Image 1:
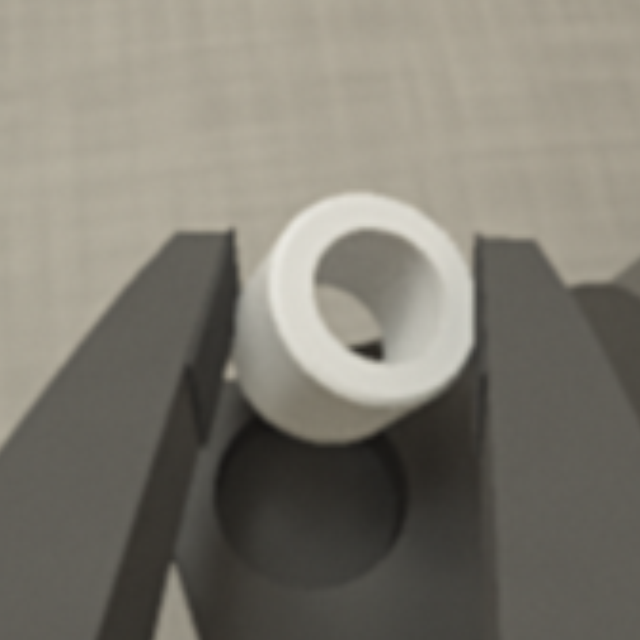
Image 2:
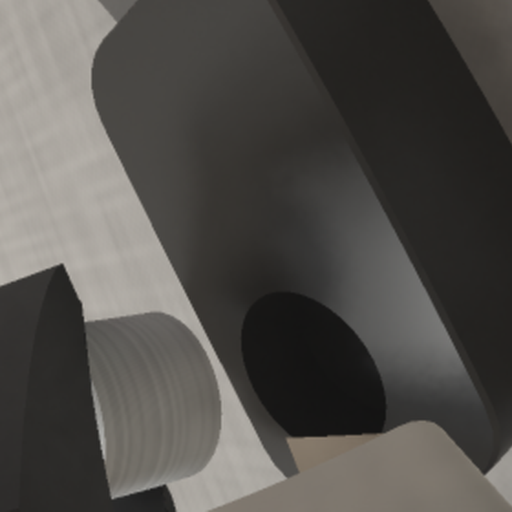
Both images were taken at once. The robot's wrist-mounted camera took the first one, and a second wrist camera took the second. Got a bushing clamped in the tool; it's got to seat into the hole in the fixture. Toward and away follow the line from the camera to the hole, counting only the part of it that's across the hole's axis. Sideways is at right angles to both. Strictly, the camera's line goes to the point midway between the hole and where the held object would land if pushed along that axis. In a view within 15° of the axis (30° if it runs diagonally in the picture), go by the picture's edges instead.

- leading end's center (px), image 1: [324, 345]
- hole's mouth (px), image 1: [311, 492]
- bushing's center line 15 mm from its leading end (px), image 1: [364, 309]
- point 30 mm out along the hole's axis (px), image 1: [324, 444]
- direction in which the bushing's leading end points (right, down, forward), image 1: [-0.37, 0.27, 0.89]
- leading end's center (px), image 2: [164, 395]
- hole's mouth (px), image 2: [308, 377]
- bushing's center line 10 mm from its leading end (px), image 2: [110, 407]
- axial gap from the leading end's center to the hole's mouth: 13.9 mm
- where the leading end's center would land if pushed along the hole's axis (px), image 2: [228, 358]
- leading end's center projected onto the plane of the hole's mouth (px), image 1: [318, 375]
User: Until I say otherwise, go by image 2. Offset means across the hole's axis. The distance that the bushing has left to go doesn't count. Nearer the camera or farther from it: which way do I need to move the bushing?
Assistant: Nearer the camera.
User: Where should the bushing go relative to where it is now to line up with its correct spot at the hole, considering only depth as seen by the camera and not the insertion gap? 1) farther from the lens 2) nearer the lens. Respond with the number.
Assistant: 2
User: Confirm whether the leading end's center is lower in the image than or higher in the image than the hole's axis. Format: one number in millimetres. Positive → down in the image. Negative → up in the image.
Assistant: -9.6
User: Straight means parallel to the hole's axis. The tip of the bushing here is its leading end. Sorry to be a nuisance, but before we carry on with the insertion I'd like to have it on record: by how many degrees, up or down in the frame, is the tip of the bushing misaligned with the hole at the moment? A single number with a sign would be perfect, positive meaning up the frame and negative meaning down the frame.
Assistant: -13°
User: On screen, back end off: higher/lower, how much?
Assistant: Higher, 13°
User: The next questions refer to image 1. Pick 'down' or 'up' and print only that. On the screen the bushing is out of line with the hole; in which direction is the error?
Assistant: up
